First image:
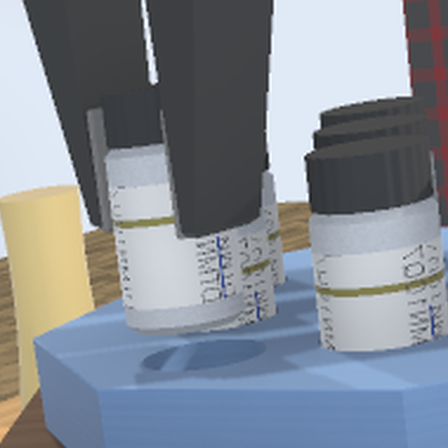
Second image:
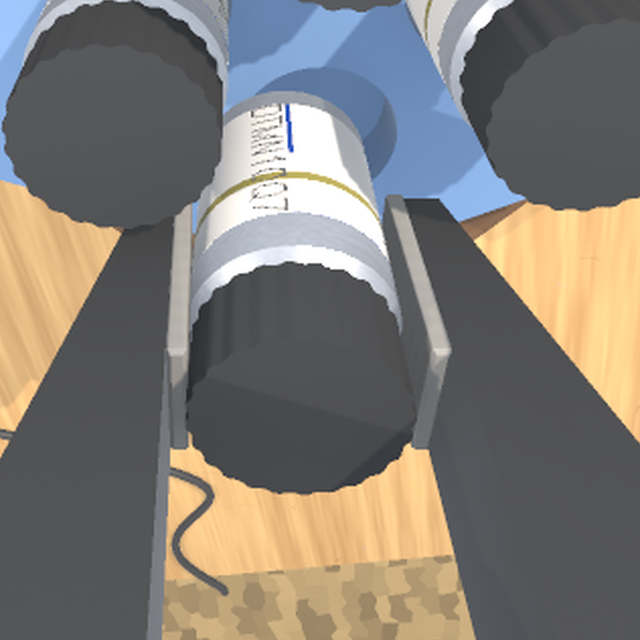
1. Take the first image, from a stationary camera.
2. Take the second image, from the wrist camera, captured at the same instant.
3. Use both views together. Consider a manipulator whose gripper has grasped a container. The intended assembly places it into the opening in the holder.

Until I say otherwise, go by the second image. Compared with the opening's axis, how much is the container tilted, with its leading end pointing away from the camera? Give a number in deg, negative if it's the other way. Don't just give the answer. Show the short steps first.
Leading end at [282, 155]
50 mm back along its center line: [297, 392]
If it were straight, that would be at [309, 399]
The difference has a component of 8.9 px toward the camera
At about 5.87 px/mm, that's 8.9 / 5.87 = 1.5 mm
Its rear end leans asin(1.5 / 50) = 2° that way, so its leading end points away from the camera
Answer: 2

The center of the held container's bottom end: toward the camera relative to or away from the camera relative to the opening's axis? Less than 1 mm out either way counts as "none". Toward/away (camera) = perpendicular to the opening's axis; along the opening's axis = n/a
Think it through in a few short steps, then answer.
The second image: leading end at [282, 155], opening at [316, 138]
The first image: leading end at [186, 324], opening at [204, 354]
Let g be the gap along the axis, d the offset away from the second image's camera, and s the offset to the right in the second image
s ≈ -6.1 mm
In the second image it looks 1.9 mm out along the axis: 0.55 g + 0.83 d + 0.03 s = 1.9
In the first image it looks 7.4 mm out along the axis: 0.98 g - 0.15 d - 0.16 s = 7.4
Solving: g = 6.3 mm, d = -1.7 mm
Answer: Toward

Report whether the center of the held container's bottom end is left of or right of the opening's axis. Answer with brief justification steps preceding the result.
Leading end at [282, 155], opening at [316, 138]
Gap along the axis ≈ 6.3 mm
Pushed straight in, it lands at [280, 134]
Its miss has a component of 35.0 px left
Scale that way ≈ 5.75 px/mm
Offset = 35.0 / 5.75 = 6.1 mm
Answer: Left

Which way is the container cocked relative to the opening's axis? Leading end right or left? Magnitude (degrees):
Right, 1 degree

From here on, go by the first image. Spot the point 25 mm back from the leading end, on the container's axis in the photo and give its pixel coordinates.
[173, 215]

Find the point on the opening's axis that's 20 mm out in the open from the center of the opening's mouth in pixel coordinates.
[193, 268]

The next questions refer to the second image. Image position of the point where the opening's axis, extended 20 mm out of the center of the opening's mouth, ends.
[328, 208]

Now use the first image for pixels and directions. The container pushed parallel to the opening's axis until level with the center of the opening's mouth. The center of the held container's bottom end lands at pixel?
[190, 351]

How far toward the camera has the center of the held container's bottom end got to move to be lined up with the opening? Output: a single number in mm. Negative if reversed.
5.6
